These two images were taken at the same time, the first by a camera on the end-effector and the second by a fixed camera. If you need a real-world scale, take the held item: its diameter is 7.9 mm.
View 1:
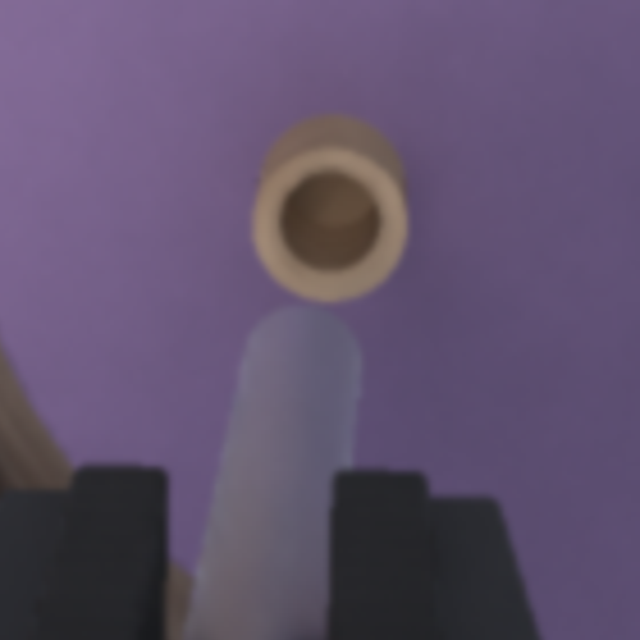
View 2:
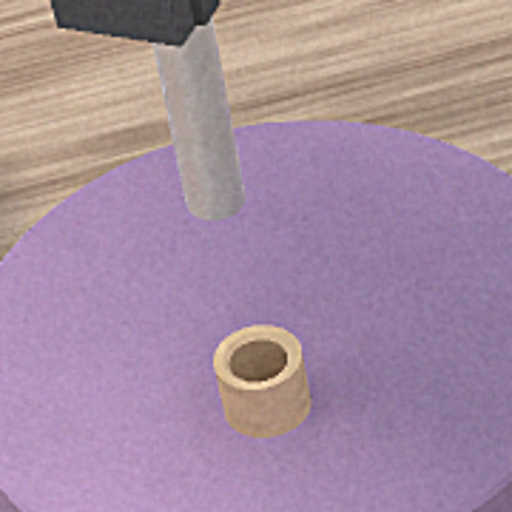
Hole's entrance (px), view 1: (329, 225)
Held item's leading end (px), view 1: (302, 362)
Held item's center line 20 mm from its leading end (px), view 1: (281, 499)
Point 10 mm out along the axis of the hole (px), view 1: (326, 267)
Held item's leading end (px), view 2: (215, 199)
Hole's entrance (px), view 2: (257, 357)
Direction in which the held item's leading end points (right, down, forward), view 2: [0.04, 0.61, 0.79]
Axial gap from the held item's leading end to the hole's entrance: 30.9 mm
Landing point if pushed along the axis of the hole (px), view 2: (250, 361)
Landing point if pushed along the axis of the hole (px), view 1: (316, 217)
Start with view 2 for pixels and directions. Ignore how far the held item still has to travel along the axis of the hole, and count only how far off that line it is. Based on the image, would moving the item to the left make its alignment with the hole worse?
Yes
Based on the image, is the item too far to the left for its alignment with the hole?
Yes
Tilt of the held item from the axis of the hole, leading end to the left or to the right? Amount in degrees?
1° left
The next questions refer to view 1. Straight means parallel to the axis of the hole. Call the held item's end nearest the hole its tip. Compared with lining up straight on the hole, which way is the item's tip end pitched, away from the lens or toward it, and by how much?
Toward the lens, 2°
